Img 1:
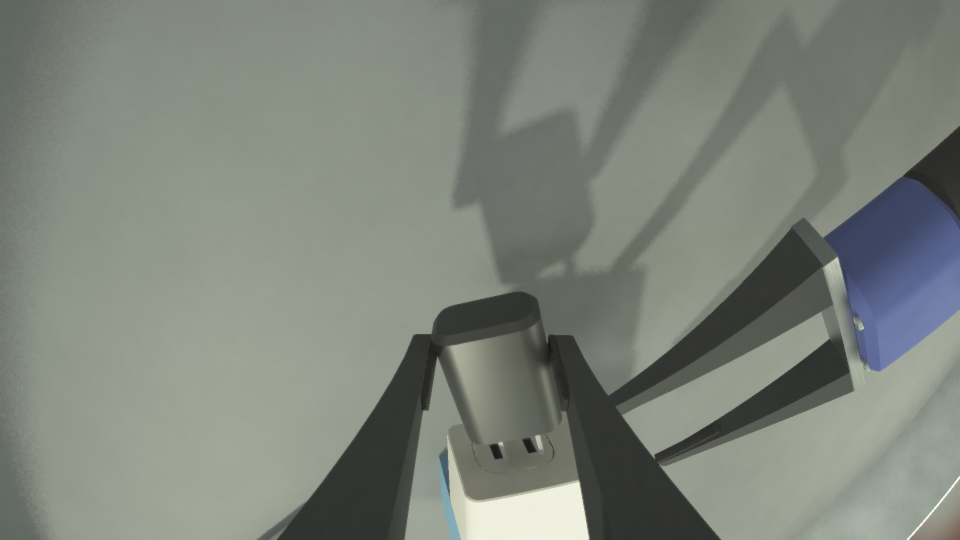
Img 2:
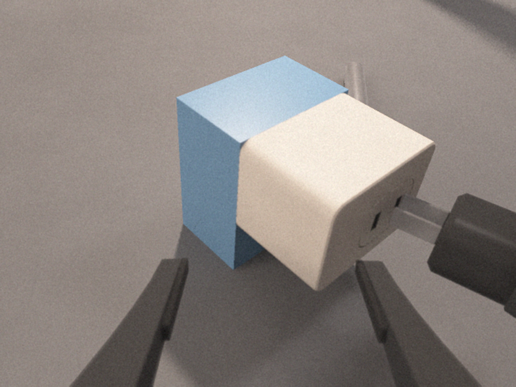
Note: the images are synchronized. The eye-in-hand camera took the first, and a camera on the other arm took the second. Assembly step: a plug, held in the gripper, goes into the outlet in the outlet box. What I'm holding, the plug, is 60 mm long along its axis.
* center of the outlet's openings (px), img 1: (512, 448)
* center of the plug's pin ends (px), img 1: (523, 452)
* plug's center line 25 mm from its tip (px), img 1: (509, 402)
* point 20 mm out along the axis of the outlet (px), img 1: (515, 407)
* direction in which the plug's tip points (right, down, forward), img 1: [0.24, 0.87, 0.42]
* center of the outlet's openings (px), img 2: (386, 213)
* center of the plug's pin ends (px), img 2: (396, 207)
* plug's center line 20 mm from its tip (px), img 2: (455, 233)
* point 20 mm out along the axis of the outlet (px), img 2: (436, 246)
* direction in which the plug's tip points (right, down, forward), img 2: [-0.85, -0.40, 0.35]
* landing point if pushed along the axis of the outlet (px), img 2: (387, 202)
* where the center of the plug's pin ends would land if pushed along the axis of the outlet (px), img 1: (523, 459)

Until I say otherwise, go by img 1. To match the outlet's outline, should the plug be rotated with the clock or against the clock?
against

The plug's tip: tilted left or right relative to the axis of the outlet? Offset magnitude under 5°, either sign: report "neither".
right

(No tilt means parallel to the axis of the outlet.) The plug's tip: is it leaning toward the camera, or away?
away

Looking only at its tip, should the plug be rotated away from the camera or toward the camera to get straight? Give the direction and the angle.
Toward the camera, 5.2°

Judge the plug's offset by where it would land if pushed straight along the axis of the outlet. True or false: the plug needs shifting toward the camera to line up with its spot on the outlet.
False

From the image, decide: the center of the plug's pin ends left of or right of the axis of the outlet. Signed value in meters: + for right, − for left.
0.0041

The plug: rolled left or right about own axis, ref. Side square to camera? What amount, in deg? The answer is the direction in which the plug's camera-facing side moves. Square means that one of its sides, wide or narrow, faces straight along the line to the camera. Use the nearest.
left, 8.0°
